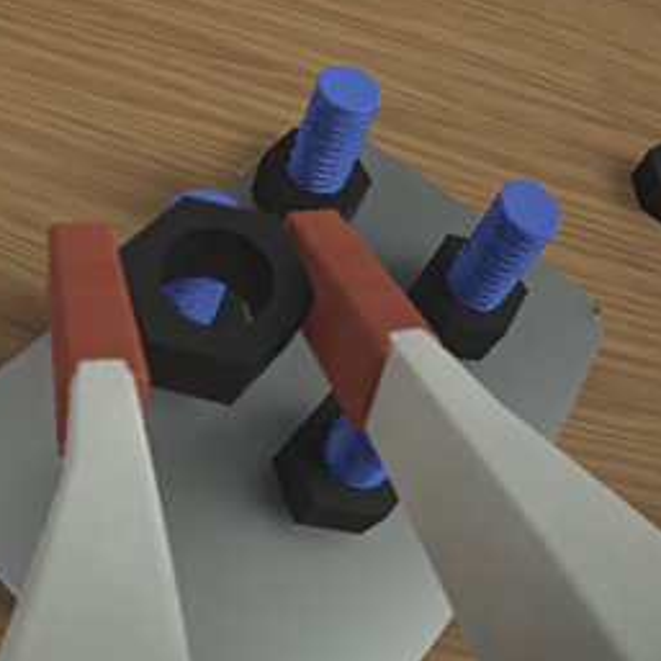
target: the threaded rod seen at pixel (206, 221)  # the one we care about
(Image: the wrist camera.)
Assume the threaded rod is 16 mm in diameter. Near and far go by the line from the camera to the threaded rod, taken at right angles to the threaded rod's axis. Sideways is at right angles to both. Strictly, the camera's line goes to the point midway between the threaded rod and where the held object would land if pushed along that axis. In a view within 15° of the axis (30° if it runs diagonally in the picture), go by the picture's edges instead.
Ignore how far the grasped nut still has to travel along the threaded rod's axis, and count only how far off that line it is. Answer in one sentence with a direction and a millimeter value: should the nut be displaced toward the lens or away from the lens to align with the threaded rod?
It should be displaced 24.0 mm away from the lens.
